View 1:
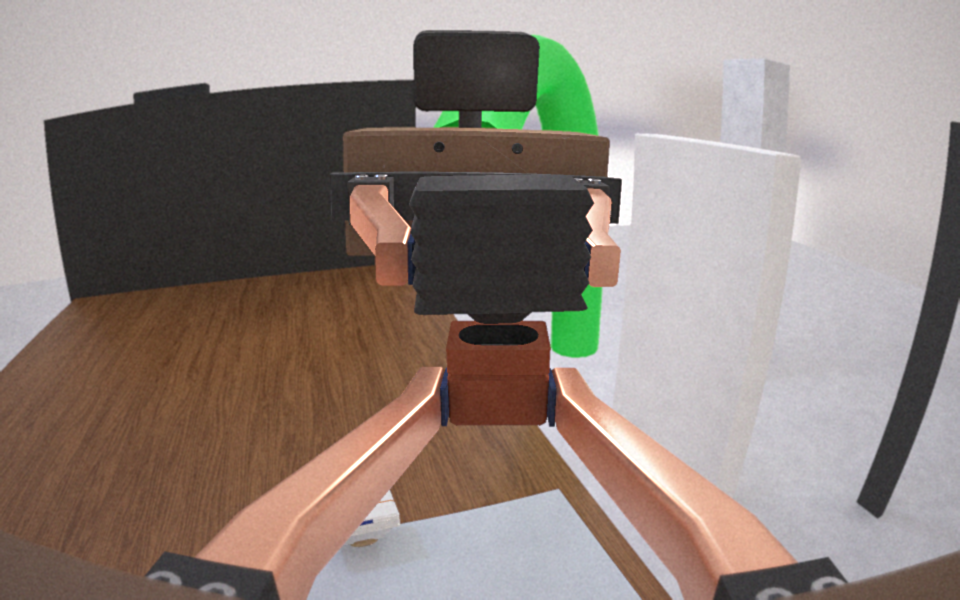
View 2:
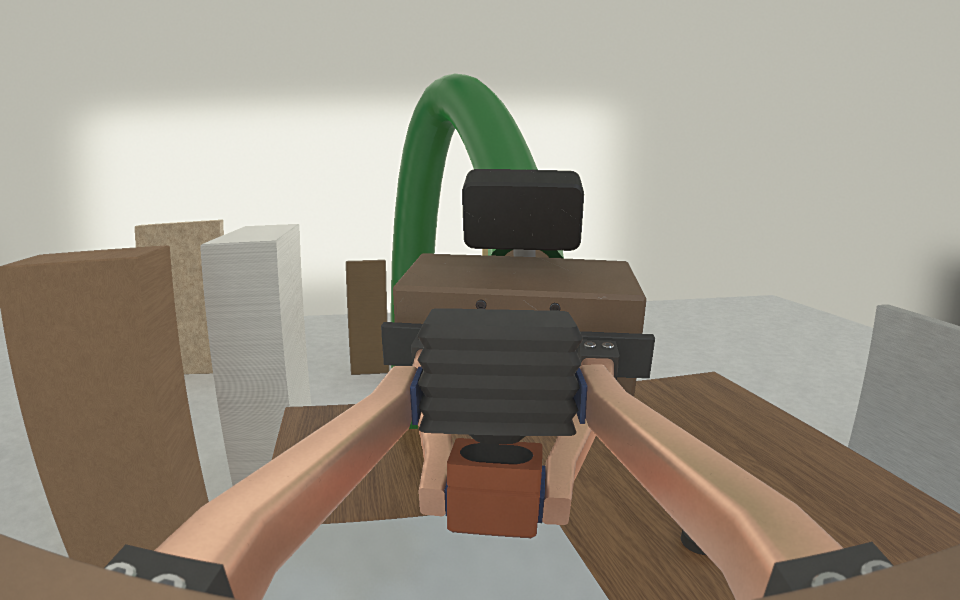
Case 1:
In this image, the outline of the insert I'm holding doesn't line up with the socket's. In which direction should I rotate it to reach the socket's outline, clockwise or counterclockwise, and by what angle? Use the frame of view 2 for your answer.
Clockwise, 5°.

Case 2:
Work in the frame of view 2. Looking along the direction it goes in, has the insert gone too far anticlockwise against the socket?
Yes

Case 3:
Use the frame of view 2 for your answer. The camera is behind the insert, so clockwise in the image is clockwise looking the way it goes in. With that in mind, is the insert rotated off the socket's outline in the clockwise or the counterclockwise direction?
It's rotated off in the counterclockwise direction.
